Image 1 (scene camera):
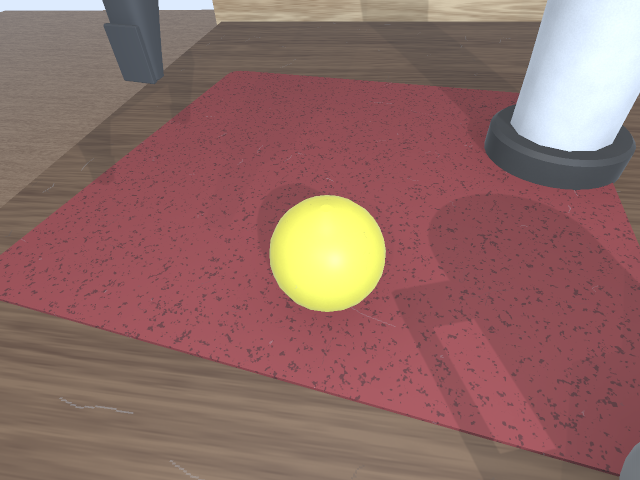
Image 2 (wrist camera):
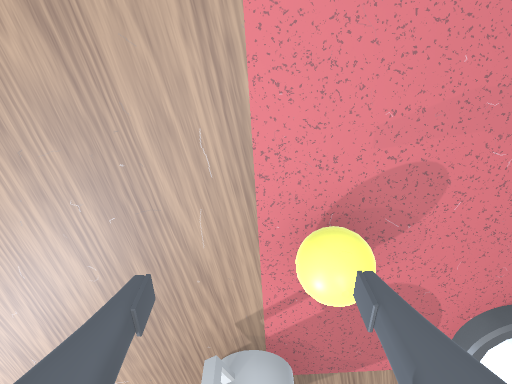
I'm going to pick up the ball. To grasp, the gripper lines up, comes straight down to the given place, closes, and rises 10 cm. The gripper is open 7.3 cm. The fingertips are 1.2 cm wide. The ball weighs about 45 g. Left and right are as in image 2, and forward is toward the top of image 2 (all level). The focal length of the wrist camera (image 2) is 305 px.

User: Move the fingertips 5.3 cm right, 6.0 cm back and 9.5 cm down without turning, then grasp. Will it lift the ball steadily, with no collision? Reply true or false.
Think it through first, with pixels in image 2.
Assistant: Open fingertips: [275, 256] and [374, 254]
Their height above the table: 0.9 cm
Way in: clear.
The fingers overlap it by 4.3 cm from their tips.
Width at the pads: 5.1 cm
Once gripped, the pads press on it about 5° from head-on.
Weight: about 45 g
Center of mass: [334, 265], 0.5 cm horizontally from the middle of where it's gripped
The pads can hold that.
Answer: true
